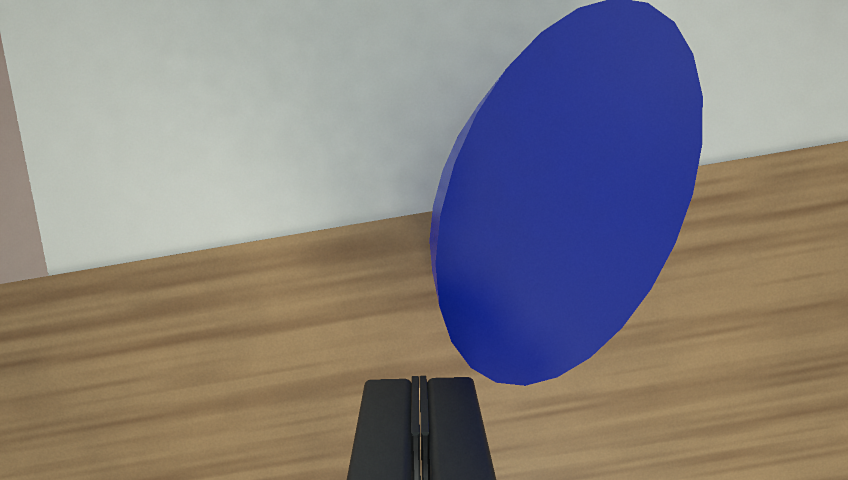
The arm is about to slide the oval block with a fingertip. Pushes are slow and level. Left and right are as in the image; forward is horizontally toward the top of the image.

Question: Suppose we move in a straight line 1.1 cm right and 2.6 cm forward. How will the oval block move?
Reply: It slides along with almost no turn.
